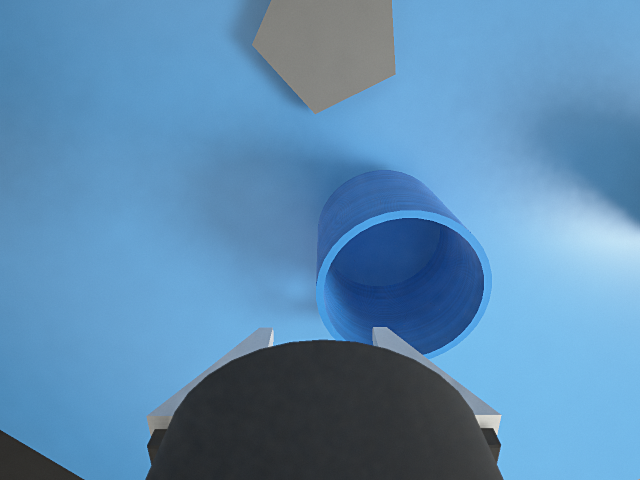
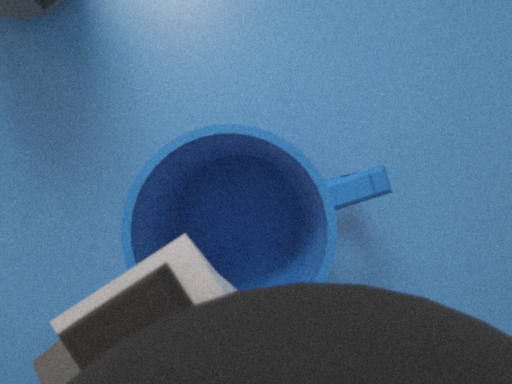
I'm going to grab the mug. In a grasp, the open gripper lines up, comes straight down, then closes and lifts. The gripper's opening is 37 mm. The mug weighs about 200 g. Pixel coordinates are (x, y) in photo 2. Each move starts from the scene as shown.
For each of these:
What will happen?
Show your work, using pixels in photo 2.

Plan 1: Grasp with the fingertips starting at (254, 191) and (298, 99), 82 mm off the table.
Way in: clear.
Between the pads: nothing. They close 4 mm short of it.
Answer: The fingers miss it, and close on air.

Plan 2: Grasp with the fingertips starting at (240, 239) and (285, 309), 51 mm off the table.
Way in: clear.
The fingers overlap it by 26 mm from their tips.
Width at the pads: 3 mm
Once gripped, the pads press on it head-on.
Weight: about 200 g
Center of mass: (247, 218), 37 mm horizontally from the middle of where it's gripped
The pads can hold that.
Answer: It's held firmly, and lifts cleanly.

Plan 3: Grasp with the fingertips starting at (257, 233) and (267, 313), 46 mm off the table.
Way in: clear.
The fingers overlap it by 31 mm from their tips.
Width at the pads: 7 mm
Once gripped, the pads press on it head-on.
Weight: about 200 g
Center of mass: (247, 218), 38 mm horizontally from the middle of where it's gripped
The pads can hold that.
Answer: It's held firmly, and lifts cleanly.

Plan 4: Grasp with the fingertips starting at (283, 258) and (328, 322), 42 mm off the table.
Way in: clear.
The fingers overlap it by 36 mm from their tips.
Width at the pads: 5 mm
Once gripped, the pads press on it about 5° from head-on.
Weight: about 200 g
Center of mass: (247, 218), 35 mm horizontally from the middle of where it's gripped
The pads can hold that.
Answer: It's held firmly, and lifts cleanly.

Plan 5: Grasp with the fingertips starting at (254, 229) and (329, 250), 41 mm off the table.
Way in: clear.
The fingers overlap it by 36 mm from their tips.
Width at the pads: 3 mm
Once gripped, the pads press on it head-on.
Weight: about 200 g
Center of mass: (247, 218), 34 mm horizontally from the middle of where it's gripped
The pads can hold that.
Answer: It's held firmly, and lifts cleanly.

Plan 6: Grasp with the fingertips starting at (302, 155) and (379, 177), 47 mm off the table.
Way in: a finger hits the mug at (297, 150).
Answer: A finger hits the mug on the way in.
